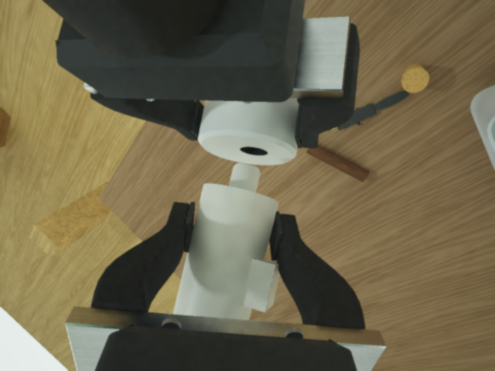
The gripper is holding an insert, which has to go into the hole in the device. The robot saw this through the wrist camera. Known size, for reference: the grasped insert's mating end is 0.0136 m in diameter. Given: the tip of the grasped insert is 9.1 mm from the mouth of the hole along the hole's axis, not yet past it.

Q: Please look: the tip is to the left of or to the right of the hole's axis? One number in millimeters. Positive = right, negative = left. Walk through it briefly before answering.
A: Tip at [247, 166], hole at [253, 151]
Gap along the axis ≈ 9.1 mm
Pushed straight in, it lands at [250, 149]
Its miss has a component of 3.7 px left
Scale that way ≈ 1.99 px/mm
Offset = 3.7 / 1.99 = 1.9 mm
Answer: -1.9
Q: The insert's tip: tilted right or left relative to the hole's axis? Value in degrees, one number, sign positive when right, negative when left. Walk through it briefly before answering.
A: Tip at [247, 166]
50 mm back along its center line: [222, 268]
If it were straight, that would be at [231, 270]
The difference has a component of 8.9 px left
At about 2.14 px/mm, that's 8.9 / 2.14 = 4.2 mm
Its back end leans asin(4.2 / 50) = 5° that way, so its tip points right
Answer: 5
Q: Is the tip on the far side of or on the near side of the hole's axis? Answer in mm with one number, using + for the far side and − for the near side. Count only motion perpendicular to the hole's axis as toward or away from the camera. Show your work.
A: Tip at [247, 166], hole at [253, 151]
Gap along the axis ≈ 9.1 mm
Pushed straight in, it lands at [250, 149]
Its miss has a component of 1.3 px to the near side
Scale that way ≈ 0.58 px/mm
Offset = 1.3 / 0.58 = 2.2 mm
Answer: -2.2
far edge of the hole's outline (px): [253, 155]
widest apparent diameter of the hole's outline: 28 px
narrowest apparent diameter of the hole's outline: 8 px
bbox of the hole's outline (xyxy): [239, 146, 267, 155]
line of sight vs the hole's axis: 73°
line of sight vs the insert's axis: 77°
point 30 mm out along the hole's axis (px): [244, 209]
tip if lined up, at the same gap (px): [251, 168]
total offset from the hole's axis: 2.9 mm
